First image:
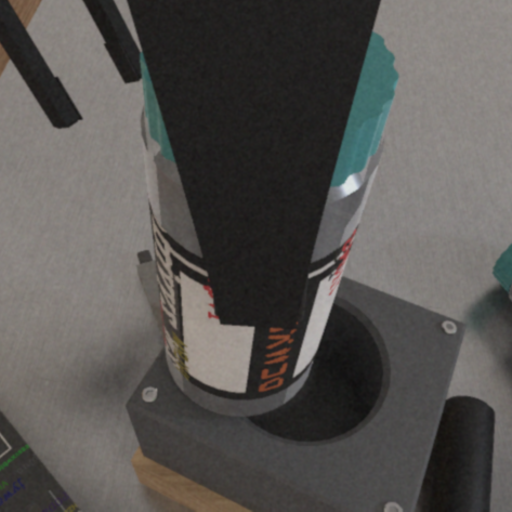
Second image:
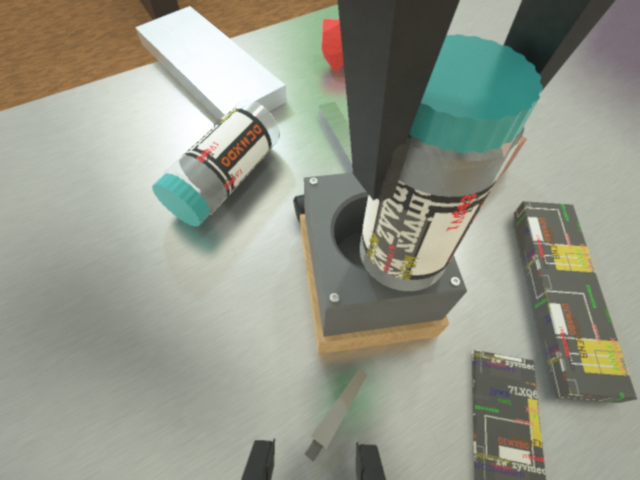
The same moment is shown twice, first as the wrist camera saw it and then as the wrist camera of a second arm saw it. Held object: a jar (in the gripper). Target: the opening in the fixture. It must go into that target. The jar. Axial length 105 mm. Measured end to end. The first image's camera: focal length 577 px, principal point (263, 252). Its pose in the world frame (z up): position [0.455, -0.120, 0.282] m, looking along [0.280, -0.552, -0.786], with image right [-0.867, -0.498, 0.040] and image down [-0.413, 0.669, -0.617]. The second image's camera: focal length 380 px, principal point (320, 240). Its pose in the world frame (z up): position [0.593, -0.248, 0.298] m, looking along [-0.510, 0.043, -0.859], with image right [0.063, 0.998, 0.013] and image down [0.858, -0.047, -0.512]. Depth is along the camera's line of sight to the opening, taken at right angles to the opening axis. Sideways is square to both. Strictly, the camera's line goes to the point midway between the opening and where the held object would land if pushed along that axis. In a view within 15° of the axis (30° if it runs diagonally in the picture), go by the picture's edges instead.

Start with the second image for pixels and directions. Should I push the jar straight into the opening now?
No. Tilt the jar's top 2° toward the camera, pivoting on its leading end. Shift the jar 16 mm left and 13 mm away from the camera. Then push it straight in.
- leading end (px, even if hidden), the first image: (239, 348)
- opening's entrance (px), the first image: (303, 359)
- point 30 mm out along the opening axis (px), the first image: (313, 308)
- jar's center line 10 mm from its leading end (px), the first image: (241, 332)
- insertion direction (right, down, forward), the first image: [-0.04, 0.62, 0.79]
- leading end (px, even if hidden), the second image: (402, 253)
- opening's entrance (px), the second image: (379, 230)
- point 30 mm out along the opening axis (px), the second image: (388, 197)
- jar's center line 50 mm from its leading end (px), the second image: (424, 191)
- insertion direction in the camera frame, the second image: [-0.01, 0.51, 0.86]
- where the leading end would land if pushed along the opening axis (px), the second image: (400, 257)
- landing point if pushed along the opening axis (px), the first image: (239, 354)
